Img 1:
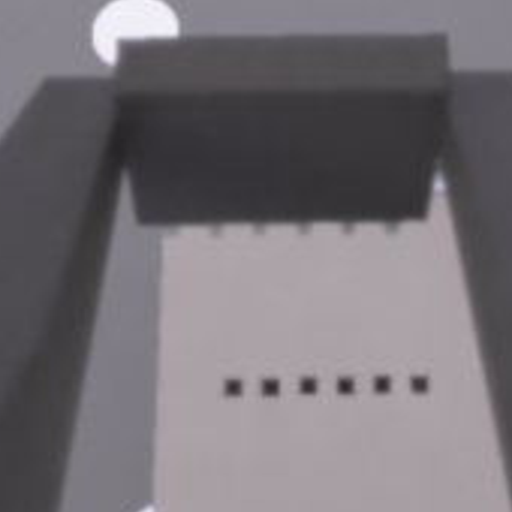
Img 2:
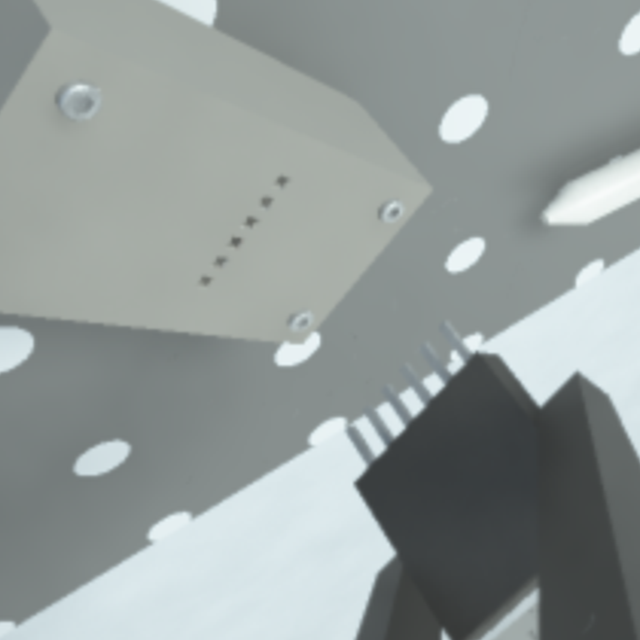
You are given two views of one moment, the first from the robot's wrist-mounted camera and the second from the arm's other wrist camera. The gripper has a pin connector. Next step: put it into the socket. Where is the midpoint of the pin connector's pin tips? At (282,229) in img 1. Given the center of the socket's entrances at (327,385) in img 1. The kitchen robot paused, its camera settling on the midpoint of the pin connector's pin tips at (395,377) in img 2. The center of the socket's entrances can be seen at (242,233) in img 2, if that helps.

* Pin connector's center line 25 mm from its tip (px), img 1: (282,85)
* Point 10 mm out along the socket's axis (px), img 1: (329,348)
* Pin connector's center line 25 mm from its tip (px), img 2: (520,556)
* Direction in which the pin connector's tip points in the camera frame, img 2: [-0.56, -0.70, 0.45]
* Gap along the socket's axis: 29.1 mm
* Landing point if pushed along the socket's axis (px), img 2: (277,215)
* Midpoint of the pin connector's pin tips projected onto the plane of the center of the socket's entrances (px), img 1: (283,354)
